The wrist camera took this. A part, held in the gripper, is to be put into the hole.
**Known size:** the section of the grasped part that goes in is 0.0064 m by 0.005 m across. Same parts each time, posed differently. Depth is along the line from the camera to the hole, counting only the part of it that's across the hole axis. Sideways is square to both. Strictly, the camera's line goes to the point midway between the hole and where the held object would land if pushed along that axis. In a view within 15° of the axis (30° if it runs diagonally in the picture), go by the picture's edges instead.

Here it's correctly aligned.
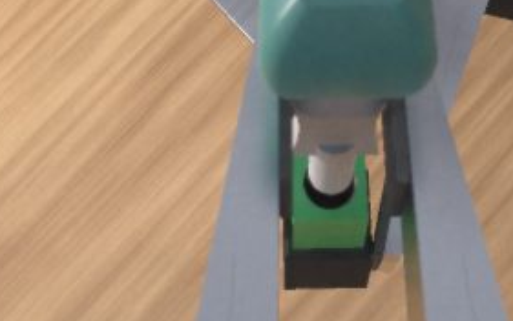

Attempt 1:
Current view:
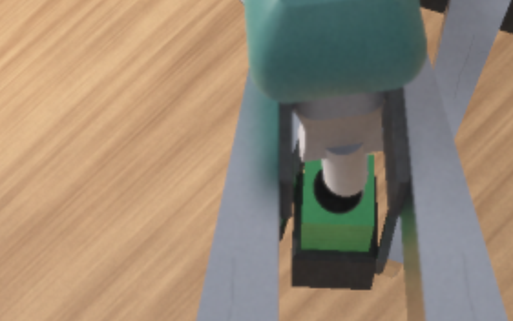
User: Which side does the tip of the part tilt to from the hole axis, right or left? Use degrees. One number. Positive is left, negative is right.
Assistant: -5

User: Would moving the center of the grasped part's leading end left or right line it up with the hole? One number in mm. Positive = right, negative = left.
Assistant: -0.9

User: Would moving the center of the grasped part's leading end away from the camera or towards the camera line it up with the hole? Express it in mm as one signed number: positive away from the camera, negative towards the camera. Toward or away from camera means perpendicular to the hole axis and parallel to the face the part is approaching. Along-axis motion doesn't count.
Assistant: +1.6

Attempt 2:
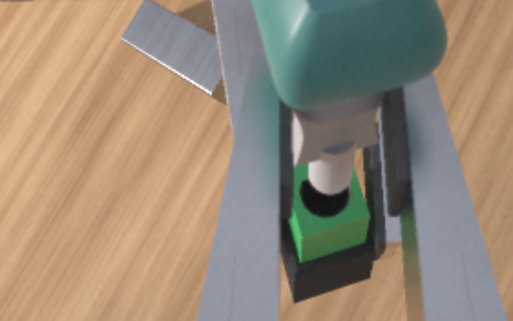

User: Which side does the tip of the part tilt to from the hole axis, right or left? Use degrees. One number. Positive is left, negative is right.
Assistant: 0

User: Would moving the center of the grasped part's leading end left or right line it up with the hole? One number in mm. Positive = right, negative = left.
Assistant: -0.5

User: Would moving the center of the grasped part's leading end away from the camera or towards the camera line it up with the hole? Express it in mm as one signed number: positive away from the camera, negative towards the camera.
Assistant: +1.2

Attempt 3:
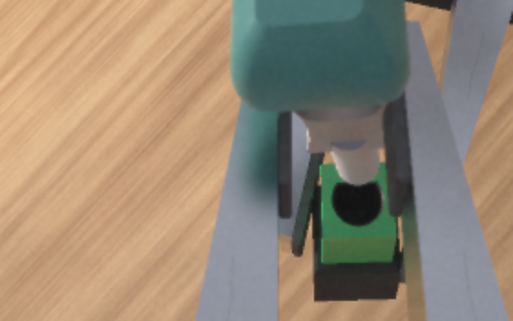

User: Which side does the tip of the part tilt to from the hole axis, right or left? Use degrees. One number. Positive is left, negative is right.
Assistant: -6

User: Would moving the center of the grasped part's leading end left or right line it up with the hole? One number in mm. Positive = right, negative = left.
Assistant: +0.4

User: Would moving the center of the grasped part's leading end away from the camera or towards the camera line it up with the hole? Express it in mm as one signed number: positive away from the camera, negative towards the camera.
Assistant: -2.5

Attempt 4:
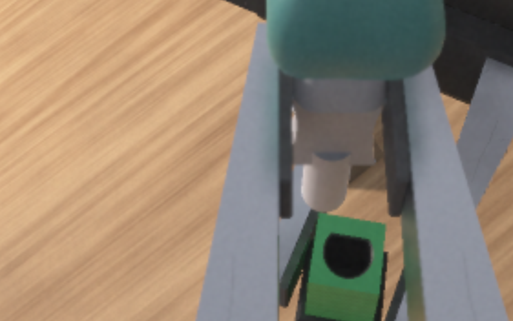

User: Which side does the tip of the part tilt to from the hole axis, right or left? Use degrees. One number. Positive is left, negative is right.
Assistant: +1

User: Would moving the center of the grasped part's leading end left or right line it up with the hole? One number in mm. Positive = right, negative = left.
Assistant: +4.7

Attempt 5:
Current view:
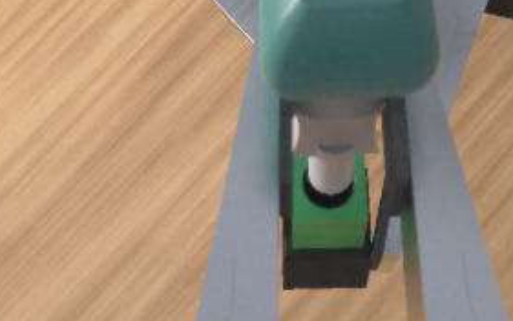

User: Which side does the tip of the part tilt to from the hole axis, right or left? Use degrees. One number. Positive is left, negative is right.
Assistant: 0

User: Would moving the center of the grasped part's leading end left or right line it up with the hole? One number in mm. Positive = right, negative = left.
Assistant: -0.1

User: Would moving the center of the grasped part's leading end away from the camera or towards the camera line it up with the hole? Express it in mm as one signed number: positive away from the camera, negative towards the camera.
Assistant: -0.2

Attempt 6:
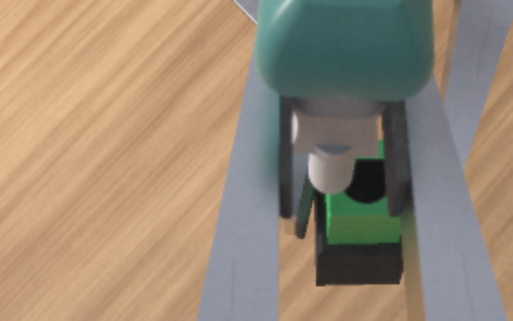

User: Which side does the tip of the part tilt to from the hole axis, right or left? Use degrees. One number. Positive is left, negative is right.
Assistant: 0

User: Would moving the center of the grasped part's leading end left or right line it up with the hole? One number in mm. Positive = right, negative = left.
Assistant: +5.1

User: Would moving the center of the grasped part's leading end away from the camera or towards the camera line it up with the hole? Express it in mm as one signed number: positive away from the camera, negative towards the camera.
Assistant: +0.8

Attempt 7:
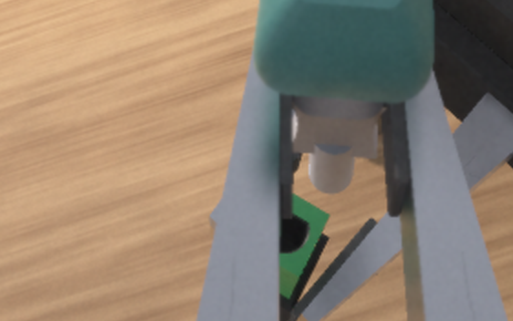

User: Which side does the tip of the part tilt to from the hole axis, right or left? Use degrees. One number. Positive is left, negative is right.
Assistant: -6

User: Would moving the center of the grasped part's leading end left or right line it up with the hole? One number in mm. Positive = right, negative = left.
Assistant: -3.3

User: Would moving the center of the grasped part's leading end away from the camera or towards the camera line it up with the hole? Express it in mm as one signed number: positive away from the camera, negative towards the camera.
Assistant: -2.4
